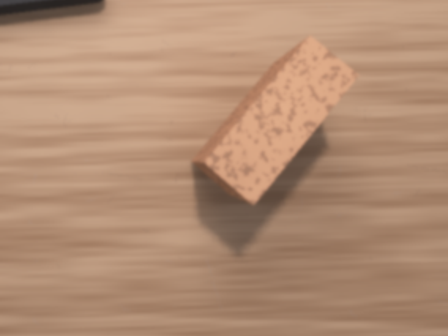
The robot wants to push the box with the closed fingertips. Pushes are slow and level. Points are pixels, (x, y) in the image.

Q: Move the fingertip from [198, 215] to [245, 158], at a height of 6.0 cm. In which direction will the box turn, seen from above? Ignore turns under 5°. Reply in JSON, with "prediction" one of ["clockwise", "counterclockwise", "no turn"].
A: {"prediction": "no turn"}
